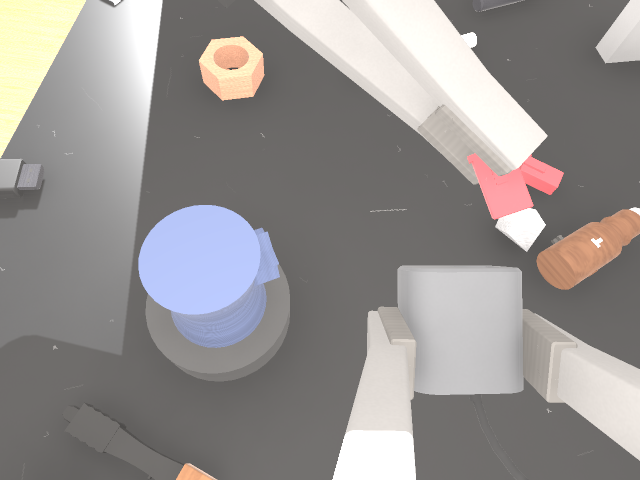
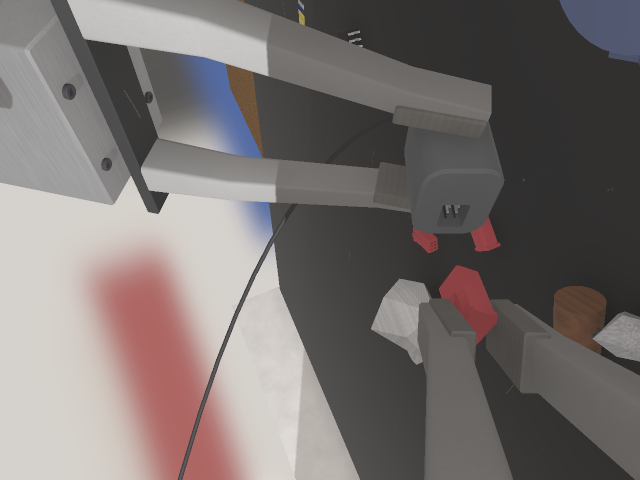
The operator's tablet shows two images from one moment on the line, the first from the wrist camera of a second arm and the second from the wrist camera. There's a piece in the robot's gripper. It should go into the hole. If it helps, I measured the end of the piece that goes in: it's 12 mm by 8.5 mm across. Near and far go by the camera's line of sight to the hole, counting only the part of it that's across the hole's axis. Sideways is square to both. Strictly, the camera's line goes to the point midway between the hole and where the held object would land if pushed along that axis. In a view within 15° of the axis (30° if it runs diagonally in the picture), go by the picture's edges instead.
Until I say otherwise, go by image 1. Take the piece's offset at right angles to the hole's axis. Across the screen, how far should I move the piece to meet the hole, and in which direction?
11.2 mm to the left

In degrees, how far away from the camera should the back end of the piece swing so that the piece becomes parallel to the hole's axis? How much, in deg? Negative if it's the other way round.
+7.9

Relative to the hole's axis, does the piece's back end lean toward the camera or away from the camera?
Toward

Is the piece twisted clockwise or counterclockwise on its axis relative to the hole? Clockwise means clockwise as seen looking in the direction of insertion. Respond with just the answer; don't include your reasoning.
Clockwise

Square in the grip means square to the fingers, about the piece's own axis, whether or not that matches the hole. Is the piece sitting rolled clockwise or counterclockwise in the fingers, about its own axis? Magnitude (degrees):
22.2° clockwise

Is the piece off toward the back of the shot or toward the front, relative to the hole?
Toward the back

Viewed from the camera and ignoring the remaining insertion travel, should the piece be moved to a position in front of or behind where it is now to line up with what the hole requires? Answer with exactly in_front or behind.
in_front

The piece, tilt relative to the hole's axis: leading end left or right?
Right
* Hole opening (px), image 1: (474, 266)
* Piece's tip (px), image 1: (512, 212)
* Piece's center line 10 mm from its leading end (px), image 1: (501, 182)
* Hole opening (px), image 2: (452, 216)
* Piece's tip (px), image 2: (458, 280)
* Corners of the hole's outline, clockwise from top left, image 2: (443, 204), (470, 204), (461, 226), (435, 226)
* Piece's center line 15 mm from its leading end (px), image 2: (469, 313)
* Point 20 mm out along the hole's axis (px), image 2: (462, 268)
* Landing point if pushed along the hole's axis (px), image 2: (451, 238)
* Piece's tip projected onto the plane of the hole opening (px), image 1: (512, 266)

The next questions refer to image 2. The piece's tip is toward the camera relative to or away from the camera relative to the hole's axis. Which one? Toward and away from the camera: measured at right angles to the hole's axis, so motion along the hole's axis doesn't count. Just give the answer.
Away

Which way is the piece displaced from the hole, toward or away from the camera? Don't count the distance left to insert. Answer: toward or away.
away
